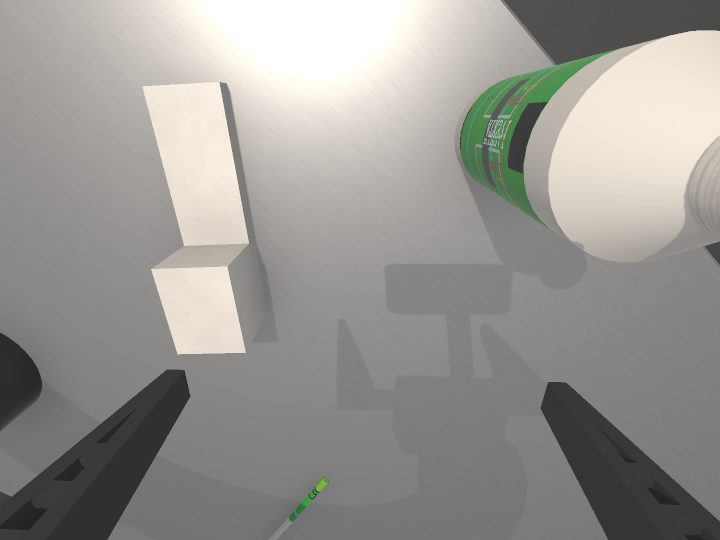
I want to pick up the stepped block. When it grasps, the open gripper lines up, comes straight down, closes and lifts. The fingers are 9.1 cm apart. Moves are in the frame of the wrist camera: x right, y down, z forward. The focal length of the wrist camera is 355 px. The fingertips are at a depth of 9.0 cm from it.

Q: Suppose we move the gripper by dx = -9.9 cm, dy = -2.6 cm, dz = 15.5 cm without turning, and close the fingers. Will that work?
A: Yes.
